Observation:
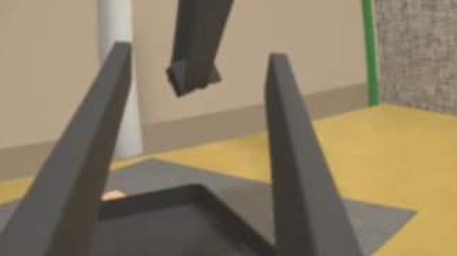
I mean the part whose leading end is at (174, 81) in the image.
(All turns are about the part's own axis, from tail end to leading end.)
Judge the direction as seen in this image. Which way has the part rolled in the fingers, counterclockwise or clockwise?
counterclockwise
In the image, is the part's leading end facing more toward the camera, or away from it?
toward
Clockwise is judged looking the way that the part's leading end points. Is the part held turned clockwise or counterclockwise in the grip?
clockwise
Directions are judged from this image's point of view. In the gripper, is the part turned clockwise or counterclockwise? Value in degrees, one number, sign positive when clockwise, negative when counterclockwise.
-22
